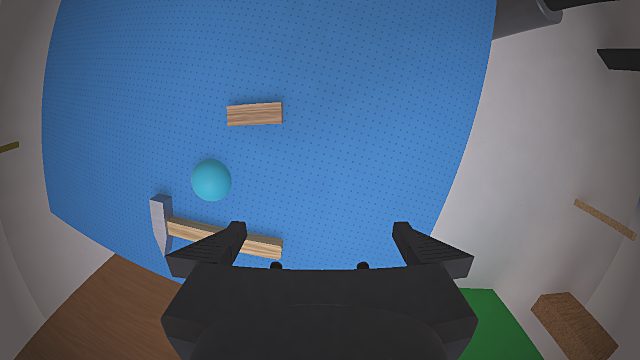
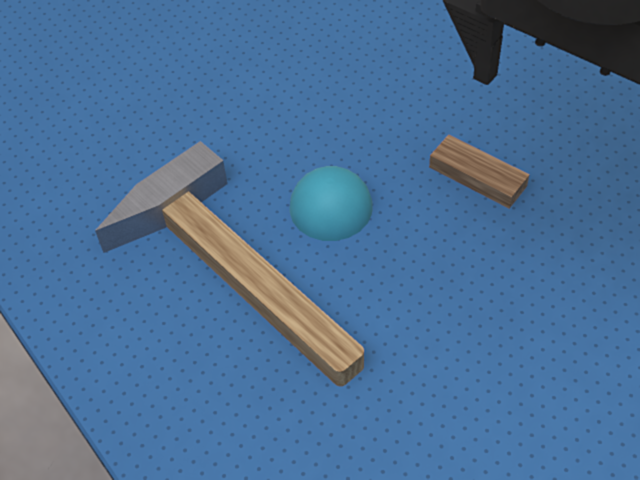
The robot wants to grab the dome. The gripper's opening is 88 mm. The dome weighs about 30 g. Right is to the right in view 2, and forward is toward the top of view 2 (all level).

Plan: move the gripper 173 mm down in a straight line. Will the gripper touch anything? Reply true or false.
true
